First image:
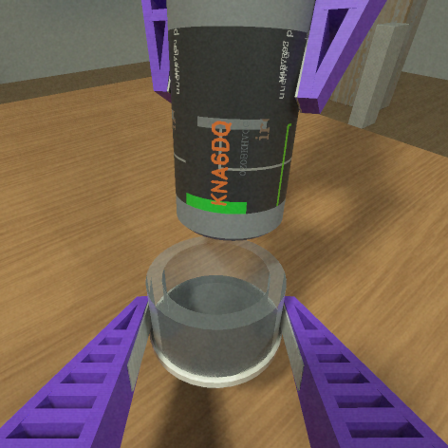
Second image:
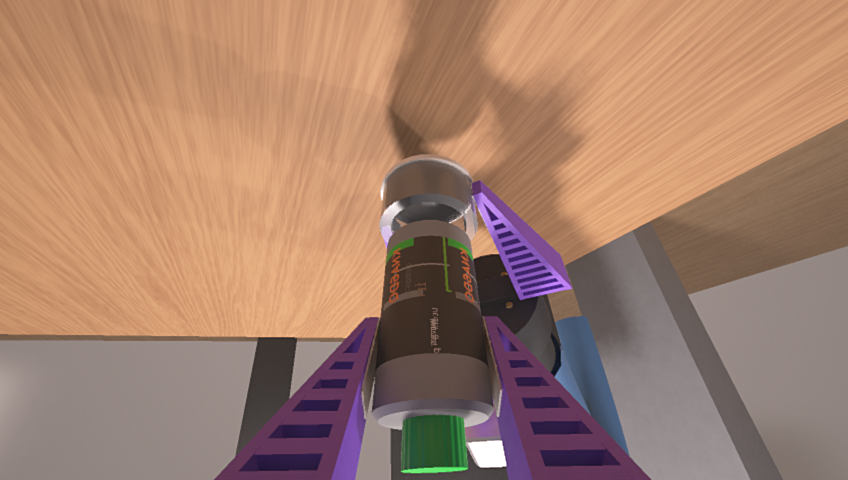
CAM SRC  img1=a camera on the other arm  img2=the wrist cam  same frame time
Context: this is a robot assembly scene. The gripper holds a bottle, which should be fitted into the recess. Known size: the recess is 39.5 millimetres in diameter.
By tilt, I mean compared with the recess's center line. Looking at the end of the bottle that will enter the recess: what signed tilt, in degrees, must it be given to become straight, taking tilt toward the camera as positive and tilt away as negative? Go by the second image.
2°
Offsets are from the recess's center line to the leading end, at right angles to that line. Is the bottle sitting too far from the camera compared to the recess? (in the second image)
No
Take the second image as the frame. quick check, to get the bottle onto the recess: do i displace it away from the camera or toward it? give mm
away from the camera, 10.7 mm
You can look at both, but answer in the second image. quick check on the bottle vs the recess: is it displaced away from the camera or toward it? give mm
toward the camera, 10.7 mm
